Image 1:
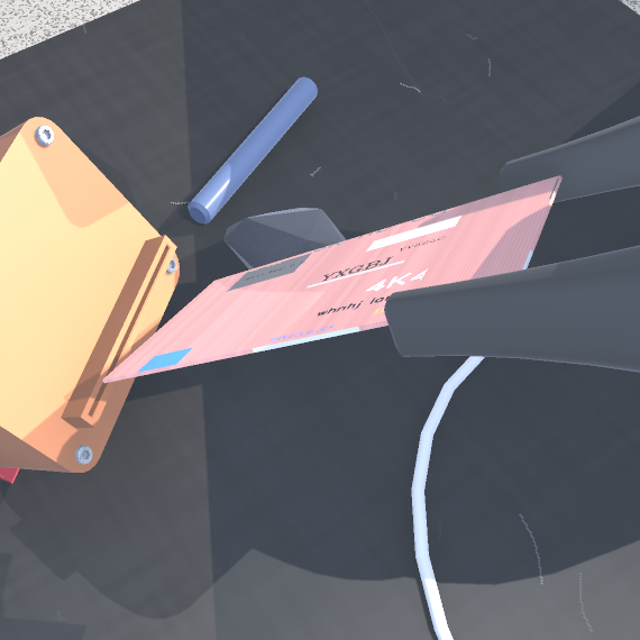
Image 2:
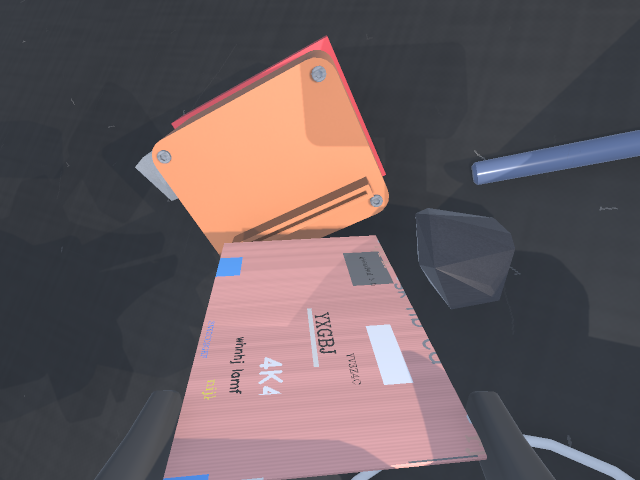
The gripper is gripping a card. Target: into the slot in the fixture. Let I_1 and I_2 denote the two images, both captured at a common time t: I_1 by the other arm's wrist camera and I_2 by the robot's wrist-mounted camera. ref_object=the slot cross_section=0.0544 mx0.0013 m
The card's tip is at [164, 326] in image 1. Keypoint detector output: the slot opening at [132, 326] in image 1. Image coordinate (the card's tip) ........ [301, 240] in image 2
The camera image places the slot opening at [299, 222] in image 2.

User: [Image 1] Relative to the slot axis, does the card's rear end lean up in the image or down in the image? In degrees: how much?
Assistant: Up, 4.4°

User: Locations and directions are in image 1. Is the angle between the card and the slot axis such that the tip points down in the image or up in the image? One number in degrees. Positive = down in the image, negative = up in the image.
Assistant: 4.4

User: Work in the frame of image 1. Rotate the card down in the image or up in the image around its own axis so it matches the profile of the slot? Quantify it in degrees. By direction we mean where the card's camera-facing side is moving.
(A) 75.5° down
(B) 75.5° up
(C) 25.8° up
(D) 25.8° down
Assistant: D

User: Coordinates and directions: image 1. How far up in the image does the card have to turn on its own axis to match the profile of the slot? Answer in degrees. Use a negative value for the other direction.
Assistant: -25.8

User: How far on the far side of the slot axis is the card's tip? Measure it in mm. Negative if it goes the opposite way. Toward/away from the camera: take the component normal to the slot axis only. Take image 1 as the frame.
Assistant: 1.6

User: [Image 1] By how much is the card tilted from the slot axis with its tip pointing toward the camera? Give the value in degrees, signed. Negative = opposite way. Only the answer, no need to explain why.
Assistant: 4.4

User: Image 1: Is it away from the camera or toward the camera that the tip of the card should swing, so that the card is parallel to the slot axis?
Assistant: Away

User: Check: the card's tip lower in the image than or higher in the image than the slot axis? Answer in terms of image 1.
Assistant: Lower

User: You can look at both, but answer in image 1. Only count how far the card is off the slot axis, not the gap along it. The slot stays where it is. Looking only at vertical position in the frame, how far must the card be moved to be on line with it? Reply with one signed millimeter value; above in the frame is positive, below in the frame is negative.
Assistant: +1.5 mm
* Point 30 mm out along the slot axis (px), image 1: [218, 311]
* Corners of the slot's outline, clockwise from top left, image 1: [166, 247], [169, 250], [94, 413], [90, 410]
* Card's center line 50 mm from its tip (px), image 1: [345, 278]
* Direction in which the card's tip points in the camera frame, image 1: [-0.74, 0.11, 0.66]
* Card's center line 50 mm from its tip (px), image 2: [312, 331]
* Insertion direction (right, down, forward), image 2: [0.01, -0.50, 0.86]
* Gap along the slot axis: 10.2 mm
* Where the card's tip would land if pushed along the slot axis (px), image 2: [302, 227]
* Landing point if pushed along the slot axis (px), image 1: [137, 330]

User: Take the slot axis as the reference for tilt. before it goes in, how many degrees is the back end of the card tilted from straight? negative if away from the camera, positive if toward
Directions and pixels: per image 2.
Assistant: +3.1°

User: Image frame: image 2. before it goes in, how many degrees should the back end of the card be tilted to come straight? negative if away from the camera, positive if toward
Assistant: -3.1°
